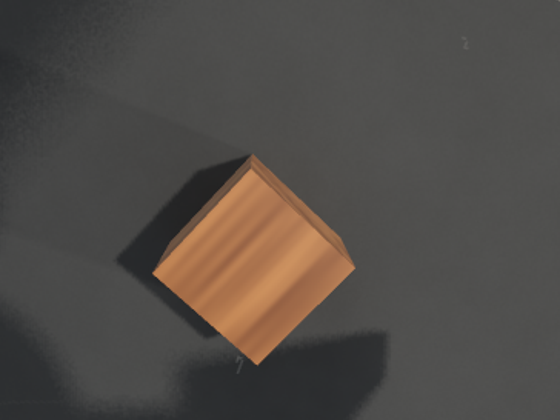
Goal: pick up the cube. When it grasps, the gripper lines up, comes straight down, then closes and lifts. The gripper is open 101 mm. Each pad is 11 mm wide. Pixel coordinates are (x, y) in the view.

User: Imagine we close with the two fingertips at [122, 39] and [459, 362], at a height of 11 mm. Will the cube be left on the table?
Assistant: No.
